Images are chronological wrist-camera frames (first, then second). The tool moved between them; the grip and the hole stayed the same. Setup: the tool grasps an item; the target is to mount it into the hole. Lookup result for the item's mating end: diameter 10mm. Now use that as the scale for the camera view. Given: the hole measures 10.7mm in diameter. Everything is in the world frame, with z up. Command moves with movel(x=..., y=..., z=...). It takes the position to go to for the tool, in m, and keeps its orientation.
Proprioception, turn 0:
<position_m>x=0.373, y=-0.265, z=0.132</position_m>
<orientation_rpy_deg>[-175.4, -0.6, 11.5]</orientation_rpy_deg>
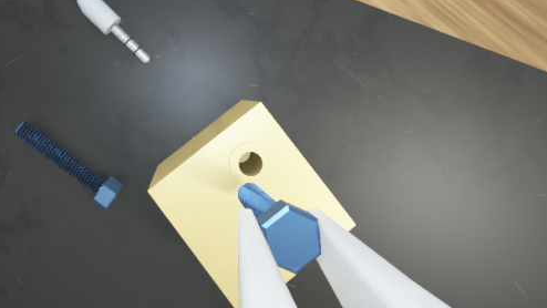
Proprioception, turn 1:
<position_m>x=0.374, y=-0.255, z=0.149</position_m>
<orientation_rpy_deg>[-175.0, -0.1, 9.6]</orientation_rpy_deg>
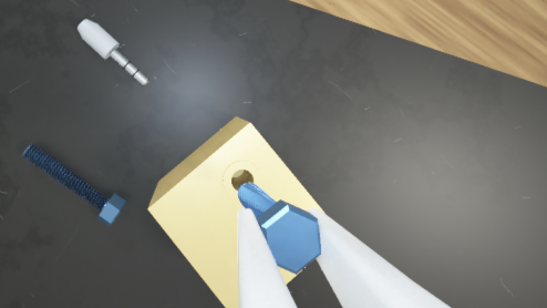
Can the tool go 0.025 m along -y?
movel(x=0.374, y=-0.280, z=0.149)

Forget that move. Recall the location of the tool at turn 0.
x=0.373, y=-0.265, z=0.132
